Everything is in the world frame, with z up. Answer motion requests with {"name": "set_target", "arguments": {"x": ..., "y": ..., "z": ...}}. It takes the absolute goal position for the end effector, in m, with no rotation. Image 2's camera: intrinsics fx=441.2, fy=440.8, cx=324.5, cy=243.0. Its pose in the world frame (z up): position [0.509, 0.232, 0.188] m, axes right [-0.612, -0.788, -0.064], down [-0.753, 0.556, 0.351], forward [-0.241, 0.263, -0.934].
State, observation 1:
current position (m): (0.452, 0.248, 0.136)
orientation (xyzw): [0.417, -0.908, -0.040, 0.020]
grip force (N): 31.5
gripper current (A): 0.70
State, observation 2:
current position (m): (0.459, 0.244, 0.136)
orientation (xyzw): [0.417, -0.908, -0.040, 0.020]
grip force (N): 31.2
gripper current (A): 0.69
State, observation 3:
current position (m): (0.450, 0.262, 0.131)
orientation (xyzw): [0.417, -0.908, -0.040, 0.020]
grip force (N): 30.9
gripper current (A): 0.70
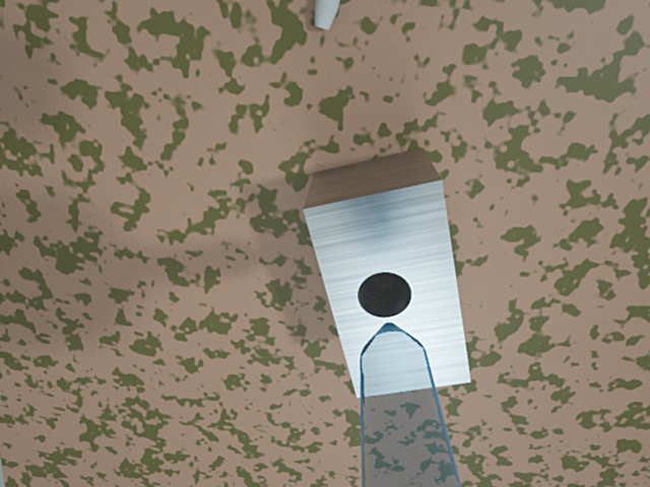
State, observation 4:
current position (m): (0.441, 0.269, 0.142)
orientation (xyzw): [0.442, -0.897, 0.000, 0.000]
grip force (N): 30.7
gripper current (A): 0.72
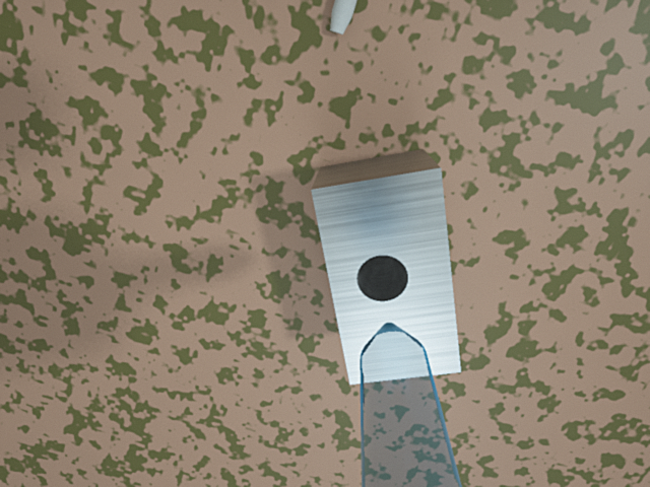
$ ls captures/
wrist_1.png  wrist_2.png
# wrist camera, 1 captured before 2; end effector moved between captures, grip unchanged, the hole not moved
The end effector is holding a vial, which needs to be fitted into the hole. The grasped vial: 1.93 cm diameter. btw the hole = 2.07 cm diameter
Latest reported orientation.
[0.442, -0.897, 0.000, 0.000]
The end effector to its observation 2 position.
{"name": "set_target", "arguments": {"x": 0.459, "y": 0.244, "z": 0.136}}
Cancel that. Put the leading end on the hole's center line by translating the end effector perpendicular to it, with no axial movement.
{"name": "set_target", "arguments": {"x": 0.441, "y": 0.269, "z": 0.142}}
